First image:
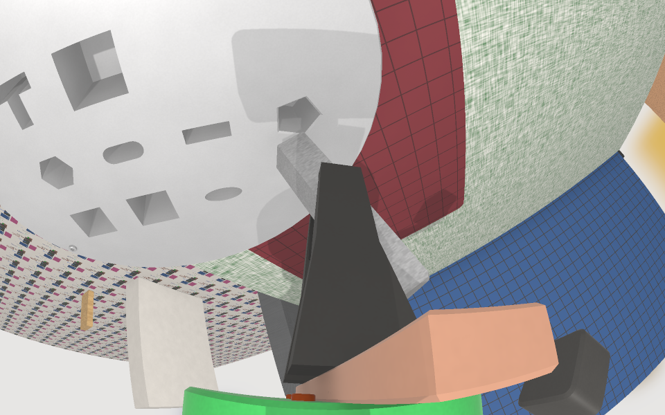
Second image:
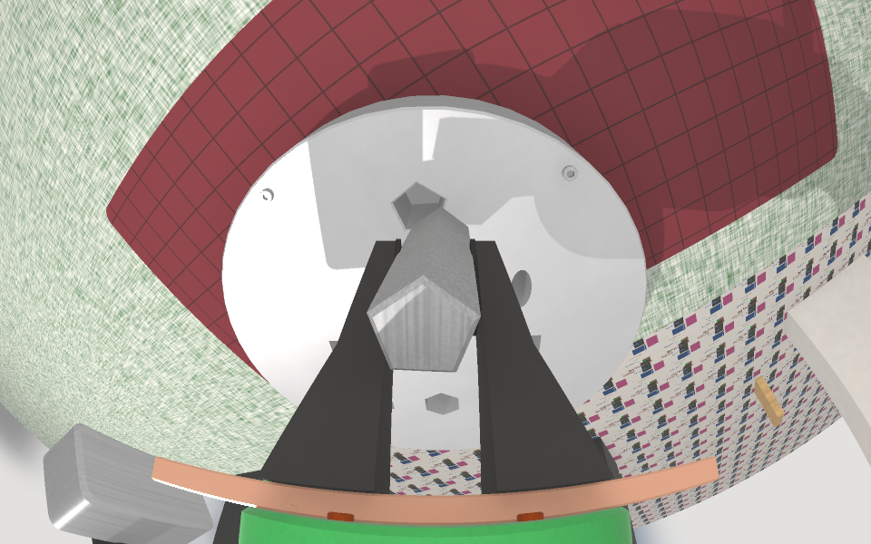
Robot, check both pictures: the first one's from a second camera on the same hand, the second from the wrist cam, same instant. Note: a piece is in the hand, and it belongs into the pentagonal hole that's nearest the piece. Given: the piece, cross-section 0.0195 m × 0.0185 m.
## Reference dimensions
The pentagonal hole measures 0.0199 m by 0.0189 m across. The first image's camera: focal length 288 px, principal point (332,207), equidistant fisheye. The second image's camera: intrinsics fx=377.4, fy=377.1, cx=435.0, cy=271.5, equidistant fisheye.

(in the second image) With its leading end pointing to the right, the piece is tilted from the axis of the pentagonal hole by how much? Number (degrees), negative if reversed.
3

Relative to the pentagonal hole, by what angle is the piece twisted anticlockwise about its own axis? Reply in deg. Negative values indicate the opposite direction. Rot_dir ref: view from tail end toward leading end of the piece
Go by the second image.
-5

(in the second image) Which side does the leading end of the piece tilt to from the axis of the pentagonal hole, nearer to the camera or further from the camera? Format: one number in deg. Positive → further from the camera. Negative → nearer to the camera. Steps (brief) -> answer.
Leading end at (440,234)
50 mm back along its center line: (431,284)
If it were straight, that would be at (436,330)
The difference has a component of 41.3 px nearer to the camera
At about 3.27 px/mm, that's 41.3 / 3.27 = 12.6 mm
Its tail end leans asin(12.6 / 50) = 15° that way, so its leading end points further from the camera
So: 15

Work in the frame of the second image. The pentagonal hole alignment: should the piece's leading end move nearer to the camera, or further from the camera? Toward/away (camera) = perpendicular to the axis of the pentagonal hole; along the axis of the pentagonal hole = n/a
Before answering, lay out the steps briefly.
The second image: leading end at (440,234), pentagonal hole at (419,209)
The first image: leading end at (293,150), pentagonal hole at (297,117)
Let g be the gap along the axis, d the offset away from the second image's camera, and s the offset to the right in the second image
s ≈ 8.6 mm
In the second image it looks 7.5 mm out along the axis: 0.42 g + 0.91 d - 0.07 s = 7.5
In the first image it looks 11.9 mm out along the axis: 0.6 g - 0.4 d + 0.7 s = 11.9
Solving: g = 12.0 mm, d = 3.3 mm
So: nearer

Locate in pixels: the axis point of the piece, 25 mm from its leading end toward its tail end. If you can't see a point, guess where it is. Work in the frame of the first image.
(324,188)

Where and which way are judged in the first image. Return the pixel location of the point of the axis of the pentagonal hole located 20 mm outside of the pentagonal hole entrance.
(309,146)

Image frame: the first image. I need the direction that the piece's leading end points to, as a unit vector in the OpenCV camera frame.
[-0.55, -0.69, 0.48]

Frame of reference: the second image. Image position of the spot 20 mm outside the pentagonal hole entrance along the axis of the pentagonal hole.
(415,234)

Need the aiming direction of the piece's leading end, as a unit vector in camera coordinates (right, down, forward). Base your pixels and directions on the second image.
[0.05, -0.32, 0.95]

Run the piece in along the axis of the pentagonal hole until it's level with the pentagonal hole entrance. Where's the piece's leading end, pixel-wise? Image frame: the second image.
(441,219)

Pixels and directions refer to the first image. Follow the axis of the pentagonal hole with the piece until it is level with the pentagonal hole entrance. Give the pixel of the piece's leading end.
(287,133)
